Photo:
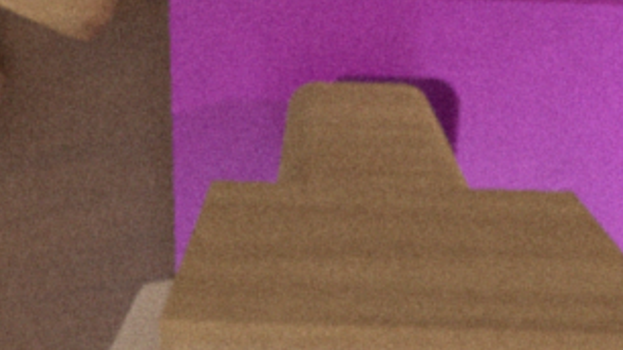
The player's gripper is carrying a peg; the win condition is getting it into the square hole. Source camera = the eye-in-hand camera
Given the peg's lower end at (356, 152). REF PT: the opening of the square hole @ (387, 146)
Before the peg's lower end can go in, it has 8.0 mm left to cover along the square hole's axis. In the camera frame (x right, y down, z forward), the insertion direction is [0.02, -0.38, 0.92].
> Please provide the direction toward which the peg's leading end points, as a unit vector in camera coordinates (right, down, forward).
[0.02, -0.38, 0.92]
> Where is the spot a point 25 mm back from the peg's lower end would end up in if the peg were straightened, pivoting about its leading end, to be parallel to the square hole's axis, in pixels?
(361, 195)
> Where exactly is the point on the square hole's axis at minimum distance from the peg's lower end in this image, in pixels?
(390, 157)
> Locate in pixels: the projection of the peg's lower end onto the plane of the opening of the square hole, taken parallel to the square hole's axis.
(354, 141)
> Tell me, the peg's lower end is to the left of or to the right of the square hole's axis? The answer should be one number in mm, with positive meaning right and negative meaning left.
-5.7
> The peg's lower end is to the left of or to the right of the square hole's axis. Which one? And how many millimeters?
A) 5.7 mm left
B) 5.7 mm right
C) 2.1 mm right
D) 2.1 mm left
A
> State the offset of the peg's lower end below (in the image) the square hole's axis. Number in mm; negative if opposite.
-0.9
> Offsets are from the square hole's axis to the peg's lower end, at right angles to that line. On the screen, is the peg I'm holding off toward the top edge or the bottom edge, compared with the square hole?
top
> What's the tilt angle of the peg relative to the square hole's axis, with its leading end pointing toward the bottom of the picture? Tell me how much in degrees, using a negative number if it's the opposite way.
0
